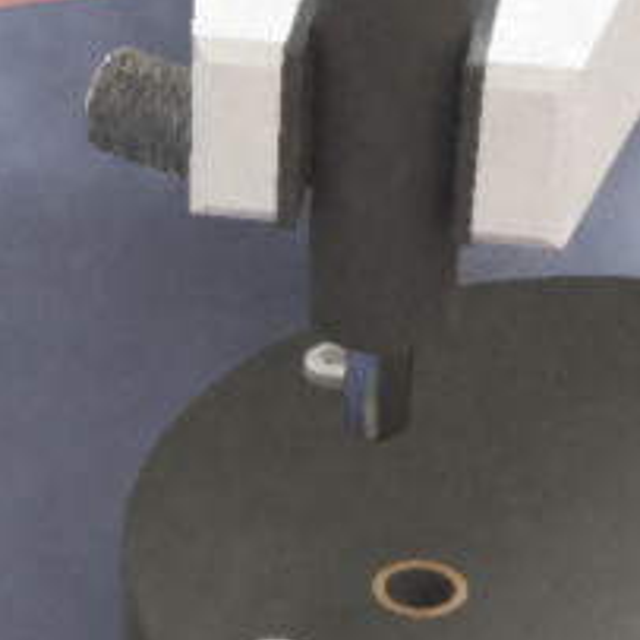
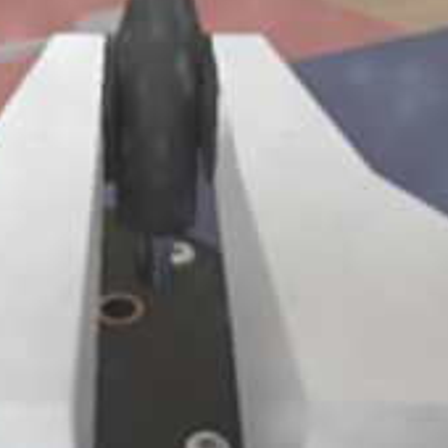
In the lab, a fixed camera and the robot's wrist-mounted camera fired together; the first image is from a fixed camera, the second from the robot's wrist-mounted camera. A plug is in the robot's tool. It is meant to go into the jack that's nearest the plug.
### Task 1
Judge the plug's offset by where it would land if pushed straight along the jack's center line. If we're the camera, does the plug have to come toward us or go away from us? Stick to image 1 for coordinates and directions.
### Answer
toward us

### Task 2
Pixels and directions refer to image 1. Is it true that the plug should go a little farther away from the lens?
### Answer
No

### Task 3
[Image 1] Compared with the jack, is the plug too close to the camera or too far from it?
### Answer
Too far

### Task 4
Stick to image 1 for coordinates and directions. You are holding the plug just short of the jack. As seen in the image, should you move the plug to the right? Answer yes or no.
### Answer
Yes

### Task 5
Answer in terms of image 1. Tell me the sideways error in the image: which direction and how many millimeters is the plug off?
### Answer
Left, 4.6 mm

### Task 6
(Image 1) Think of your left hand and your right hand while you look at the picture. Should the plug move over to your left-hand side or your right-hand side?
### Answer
It should move over to the right-hand side.

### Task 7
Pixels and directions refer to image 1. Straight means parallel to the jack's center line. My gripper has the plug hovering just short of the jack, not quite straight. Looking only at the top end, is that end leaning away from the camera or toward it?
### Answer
Toward the camera.
